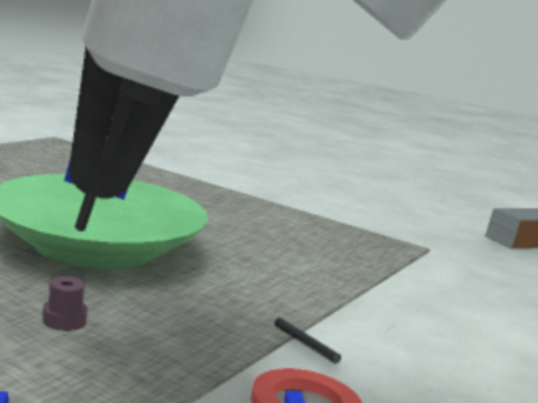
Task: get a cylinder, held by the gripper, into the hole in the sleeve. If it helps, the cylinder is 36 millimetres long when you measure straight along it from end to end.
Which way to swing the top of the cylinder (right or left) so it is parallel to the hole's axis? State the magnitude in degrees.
left, 11°

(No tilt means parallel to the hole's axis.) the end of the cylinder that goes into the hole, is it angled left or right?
left

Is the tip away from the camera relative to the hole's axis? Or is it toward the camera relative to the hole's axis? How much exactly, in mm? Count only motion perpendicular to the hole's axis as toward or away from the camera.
toward, 8 mm

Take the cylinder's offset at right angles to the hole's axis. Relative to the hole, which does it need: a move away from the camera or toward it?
away

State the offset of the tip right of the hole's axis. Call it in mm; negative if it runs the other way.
3

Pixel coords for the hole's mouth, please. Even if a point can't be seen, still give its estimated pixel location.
[67, 282]

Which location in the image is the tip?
[79, 229]

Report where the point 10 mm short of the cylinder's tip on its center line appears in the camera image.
[86, 207]

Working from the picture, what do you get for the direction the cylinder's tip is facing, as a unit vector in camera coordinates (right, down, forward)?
[-0.31, 0.75, 0.58]

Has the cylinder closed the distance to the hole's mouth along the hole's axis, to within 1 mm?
no

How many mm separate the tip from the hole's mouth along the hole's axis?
25 mm

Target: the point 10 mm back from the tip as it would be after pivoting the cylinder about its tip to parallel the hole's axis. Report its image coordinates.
[81, 203]

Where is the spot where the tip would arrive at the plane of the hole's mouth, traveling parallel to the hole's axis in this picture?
[74, 291]

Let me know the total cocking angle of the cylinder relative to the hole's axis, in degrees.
19°
